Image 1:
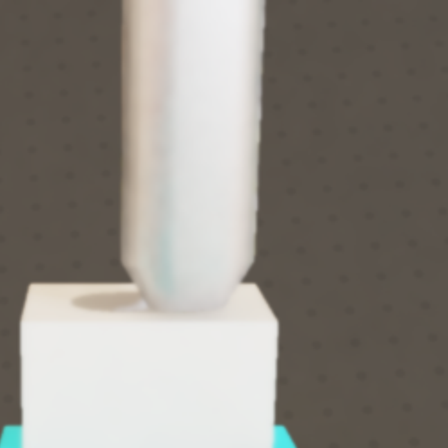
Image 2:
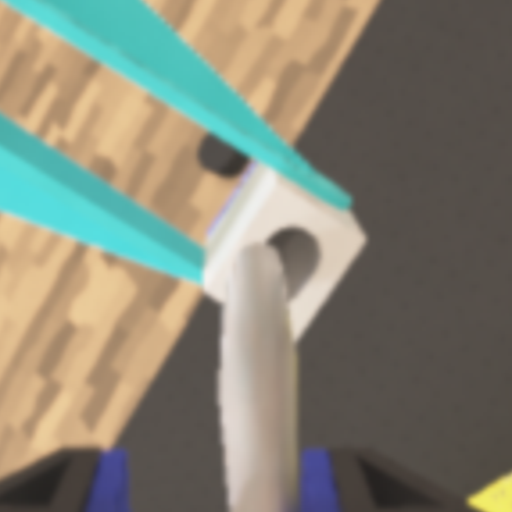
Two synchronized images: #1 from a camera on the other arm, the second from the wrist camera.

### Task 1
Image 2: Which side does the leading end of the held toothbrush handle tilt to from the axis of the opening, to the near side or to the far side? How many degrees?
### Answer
1° to the far side
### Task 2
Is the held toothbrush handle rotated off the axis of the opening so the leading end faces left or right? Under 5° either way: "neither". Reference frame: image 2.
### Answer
neither
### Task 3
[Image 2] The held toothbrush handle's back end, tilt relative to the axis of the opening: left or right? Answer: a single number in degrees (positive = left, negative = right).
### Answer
1
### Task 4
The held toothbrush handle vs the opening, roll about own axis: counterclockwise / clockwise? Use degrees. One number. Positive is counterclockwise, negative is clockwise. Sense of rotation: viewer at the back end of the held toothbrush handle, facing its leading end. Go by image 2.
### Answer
14
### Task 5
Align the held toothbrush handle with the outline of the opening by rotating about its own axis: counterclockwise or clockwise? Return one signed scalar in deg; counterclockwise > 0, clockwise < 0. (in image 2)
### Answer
-14
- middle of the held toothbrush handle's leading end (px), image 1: (186, 305)
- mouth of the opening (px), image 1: (145, 302)
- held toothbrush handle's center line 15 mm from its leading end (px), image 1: (190, 129)
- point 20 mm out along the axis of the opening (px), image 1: (148, 70)
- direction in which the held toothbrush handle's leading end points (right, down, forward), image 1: [0.00, 0.94, 0.34]
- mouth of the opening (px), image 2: (284, 265)
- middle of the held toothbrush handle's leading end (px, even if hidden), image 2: (253, 270)
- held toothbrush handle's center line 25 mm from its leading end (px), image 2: (255, 316)
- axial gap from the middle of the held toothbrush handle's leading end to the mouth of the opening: 0.5 mm
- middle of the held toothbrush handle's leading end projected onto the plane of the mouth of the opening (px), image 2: (253, 270)
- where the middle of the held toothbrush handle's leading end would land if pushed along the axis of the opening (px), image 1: (186, 310)
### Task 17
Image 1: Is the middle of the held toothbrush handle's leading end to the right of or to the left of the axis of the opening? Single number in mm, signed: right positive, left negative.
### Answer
3.6
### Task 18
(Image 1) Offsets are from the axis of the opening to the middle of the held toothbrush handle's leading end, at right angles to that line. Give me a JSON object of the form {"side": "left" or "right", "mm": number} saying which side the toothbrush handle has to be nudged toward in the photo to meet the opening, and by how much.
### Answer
{"side": "left", "mm": 3.6}
